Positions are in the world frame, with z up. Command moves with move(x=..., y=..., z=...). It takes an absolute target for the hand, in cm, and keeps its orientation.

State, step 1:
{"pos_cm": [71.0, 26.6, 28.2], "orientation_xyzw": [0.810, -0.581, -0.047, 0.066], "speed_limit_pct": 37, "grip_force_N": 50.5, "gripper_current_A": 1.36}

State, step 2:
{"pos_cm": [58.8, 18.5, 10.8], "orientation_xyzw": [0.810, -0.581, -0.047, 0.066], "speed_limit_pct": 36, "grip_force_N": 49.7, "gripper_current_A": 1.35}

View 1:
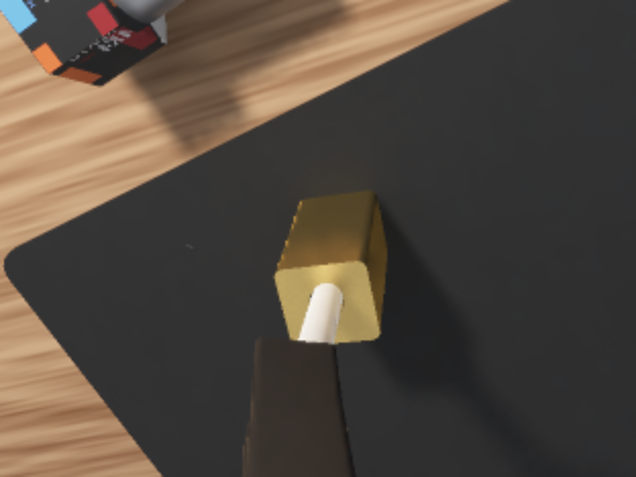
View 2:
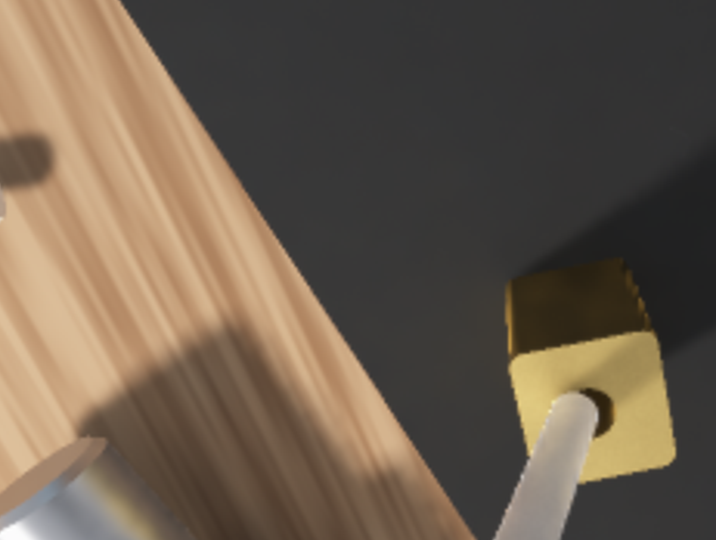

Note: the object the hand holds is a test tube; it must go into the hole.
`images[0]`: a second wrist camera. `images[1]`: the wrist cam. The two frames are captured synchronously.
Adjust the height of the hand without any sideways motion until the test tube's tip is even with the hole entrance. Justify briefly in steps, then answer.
Now at [58.8, 18.5, 10.8]
Move by [0.0, 0.0, -0.1]
x: 58.8 + 0.0 = 58.8
y: 18.5 + 0.0 = 18.5
z: 10.8 - 0.1 = 10.7
So: move(x=58.8, y=18.5, z=10.7)
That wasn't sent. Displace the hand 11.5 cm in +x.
move(x=70.3, y=18.5, z=10.8)
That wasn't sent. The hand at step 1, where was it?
[71.0, 26.6, 28.2]
